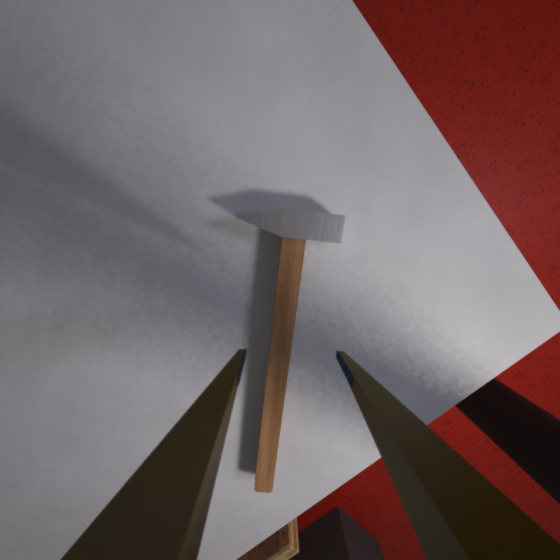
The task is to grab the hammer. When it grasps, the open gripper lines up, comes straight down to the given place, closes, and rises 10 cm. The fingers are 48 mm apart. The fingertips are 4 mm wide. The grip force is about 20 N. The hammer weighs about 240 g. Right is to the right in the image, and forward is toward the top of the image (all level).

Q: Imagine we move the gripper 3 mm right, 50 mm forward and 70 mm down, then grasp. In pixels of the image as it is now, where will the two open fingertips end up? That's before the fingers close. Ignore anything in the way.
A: (259, 249) and (318, 251)

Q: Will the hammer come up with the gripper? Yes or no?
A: Yes

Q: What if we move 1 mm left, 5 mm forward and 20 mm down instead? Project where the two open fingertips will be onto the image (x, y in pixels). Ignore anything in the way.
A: (249, 326) and (325, 328)
